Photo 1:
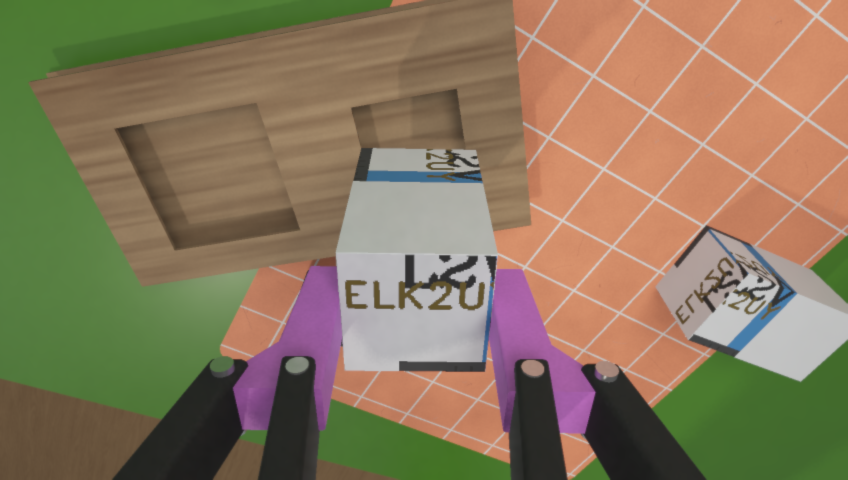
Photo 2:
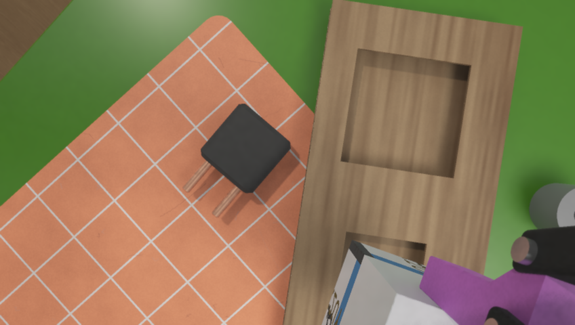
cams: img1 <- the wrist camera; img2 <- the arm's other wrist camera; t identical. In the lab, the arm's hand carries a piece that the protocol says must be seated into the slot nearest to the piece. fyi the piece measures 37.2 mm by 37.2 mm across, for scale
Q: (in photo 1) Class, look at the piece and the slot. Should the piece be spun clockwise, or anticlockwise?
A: anticlockwise
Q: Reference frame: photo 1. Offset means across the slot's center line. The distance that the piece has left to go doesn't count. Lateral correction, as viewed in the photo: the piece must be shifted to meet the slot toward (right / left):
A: Left
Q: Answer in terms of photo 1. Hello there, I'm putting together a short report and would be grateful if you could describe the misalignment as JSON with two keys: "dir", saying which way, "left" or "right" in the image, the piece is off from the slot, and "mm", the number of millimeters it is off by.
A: {"dir": "right", "mm": 1.5}
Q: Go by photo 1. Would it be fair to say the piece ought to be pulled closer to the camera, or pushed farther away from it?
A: pulled
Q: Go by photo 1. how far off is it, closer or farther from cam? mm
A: farther, 6.9 mm
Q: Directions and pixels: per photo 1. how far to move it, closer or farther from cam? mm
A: closer, 6.9 mm
